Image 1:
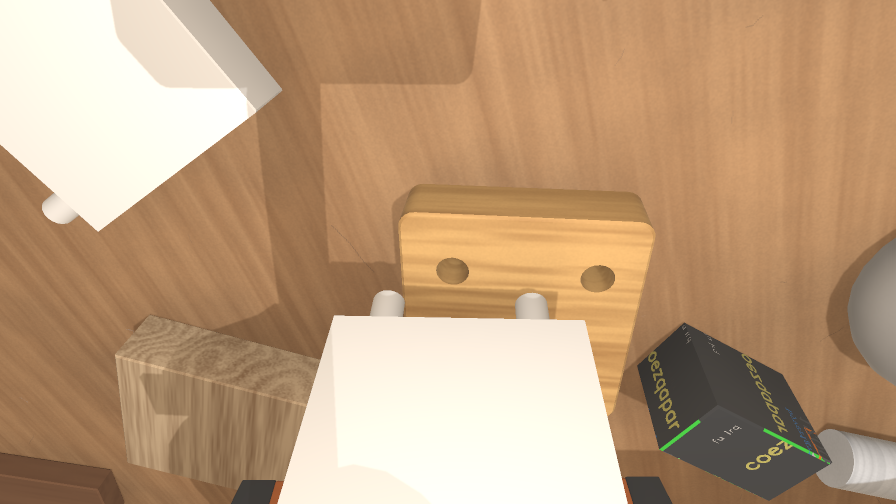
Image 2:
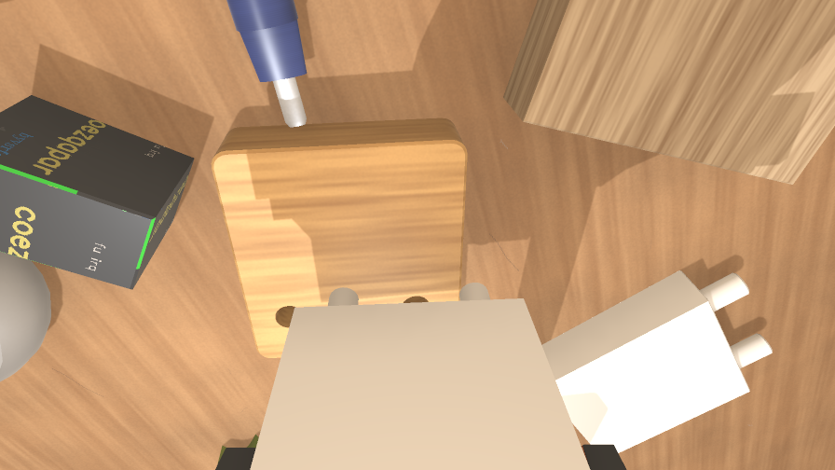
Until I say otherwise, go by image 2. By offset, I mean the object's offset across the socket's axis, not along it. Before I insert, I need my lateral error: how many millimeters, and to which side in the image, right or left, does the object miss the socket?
17.6 mm, right
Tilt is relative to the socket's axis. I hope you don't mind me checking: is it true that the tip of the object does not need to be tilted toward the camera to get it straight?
No
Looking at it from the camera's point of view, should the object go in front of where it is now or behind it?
behind
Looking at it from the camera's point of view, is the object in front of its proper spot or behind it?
front
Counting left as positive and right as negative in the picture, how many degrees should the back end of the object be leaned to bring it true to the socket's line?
-3°
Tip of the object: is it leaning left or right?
Right.
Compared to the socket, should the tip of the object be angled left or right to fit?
Left.
